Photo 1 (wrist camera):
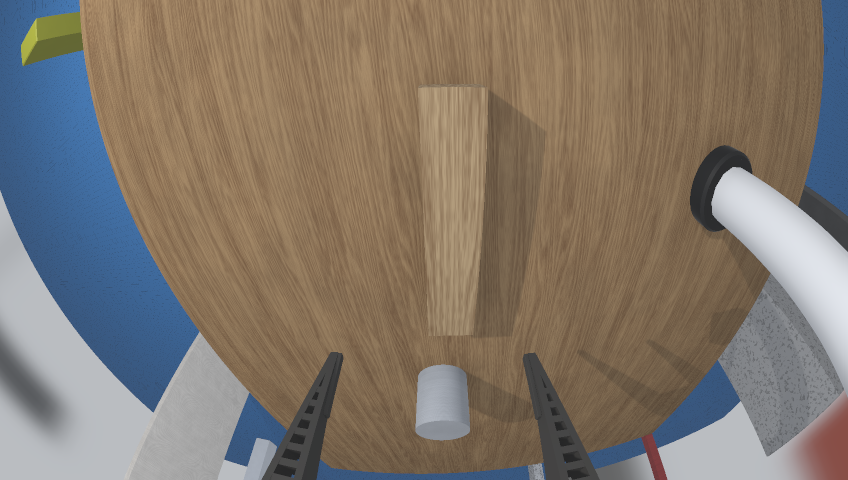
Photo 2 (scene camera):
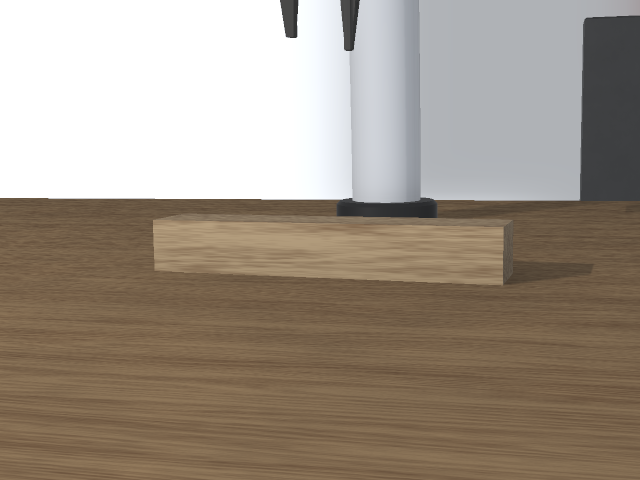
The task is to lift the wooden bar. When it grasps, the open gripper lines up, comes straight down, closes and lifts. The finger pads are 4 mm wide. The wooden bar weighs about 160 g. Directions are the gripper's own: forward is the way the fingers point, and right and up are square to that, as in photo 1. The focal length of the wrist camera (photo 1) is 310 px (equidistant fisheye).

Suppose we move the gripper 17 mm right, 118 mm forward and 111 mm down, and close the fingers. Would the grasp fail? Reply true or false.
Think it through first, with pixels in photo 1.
Open fingertips: [406, 328] and [493, 327]
Their height above the table: 14 mm
Way in: clear.
Between the pads: nothing. They close 7 mm to the side of it.
Answer: true

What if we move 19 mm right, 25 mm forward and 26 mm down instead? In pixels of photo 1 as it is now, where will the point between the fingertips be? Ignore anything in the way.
[465, 349]

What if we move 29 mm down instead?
[432, 389]

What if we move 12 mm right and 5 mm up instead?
[460, 352]

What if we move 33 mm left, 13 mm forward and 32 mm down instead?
[375, 371]

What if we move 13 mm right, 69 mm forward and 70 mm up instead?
[458, 163]

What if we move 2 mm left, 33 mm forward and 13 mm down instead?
[429, 325]

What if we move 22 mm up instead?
[433, 328]

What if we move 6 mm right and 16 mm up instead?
[446, 337]
